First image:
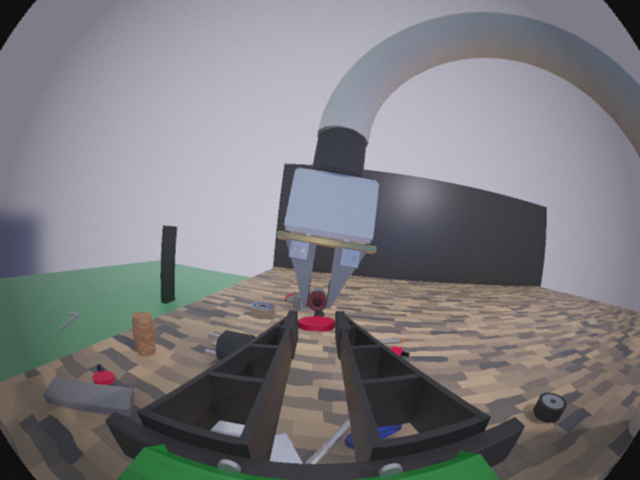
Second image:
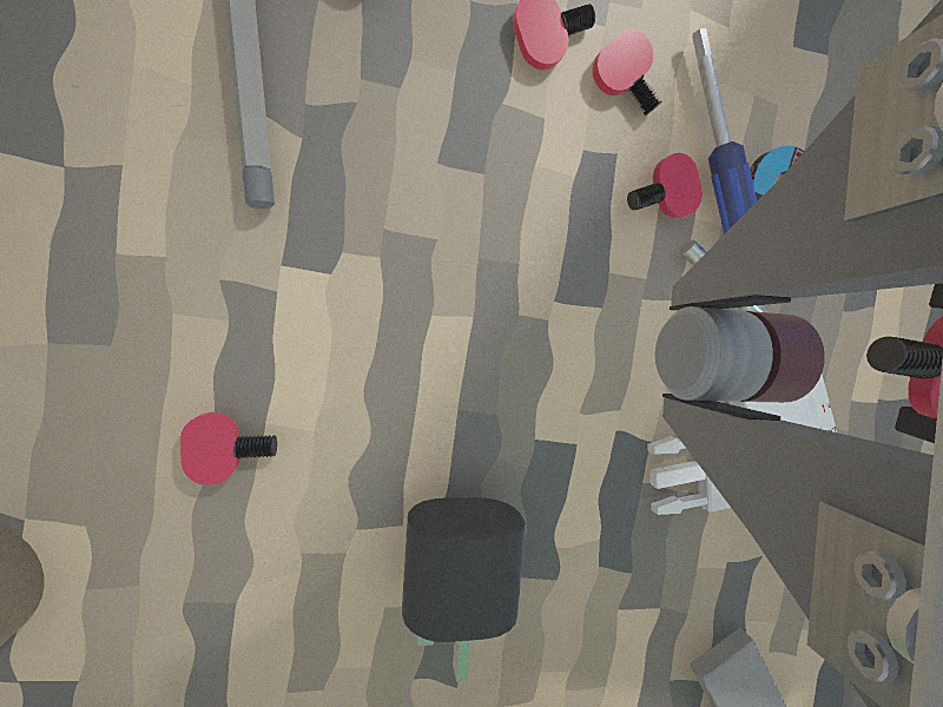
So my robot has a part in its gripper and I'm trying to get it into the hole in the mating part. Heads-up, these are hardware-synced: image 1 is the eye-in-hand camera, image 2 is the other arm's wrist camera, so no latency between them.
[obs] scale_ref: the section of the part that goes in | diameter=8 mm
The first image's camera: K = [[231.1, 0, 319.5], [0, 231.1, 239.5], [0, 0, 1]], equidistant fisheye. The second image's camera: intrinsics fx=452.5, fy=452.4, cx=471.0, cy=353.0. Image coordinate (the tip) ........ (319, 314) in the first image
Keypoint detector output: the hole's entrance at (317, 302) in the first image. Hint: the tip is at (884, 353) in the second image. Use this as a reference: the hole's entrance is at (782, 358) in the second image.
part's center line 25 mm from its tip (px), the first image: (316, 325)
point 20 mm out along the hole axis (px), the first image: (317, 310)
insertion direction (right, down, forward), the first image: [0.00, -0.03, 1.00]
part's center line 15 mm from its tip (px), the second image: (937, 363)
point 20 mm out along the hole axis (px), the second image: (861, 362)
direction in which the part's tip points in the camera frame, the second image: [-0.97, -0.13, -0.21]
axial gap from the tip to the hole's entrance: 27.2 mm
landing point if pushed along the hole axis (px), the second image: (780, 347)
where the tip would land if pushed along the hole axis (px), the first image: (319, 303)
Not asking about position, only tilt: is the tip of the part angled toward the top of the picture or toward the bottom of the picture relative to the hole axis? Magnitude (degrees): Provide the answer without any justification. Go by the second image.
up, 5°
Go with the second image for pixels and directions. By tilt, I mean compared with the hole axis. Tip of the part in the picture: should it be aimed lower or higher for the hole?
lower
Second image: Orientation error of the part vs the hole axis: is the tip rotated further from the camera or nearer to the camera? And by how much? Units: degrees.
further, 1°
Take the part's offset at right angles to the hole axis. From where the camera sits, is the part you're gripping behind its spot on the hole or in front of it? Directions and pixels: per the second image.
Behind
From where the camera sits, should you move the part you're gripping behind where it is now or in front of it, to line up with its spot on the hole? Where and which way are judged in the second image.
In front
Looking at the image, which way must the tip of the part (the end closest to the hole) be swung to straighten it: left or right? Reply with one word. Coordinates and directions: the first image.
left
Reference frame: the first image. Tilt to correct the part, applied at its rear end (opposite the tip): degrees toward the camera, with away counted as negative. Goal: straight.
-2°
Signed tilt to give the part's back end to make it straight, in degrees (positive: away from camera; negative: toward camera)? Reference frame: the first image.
+2°
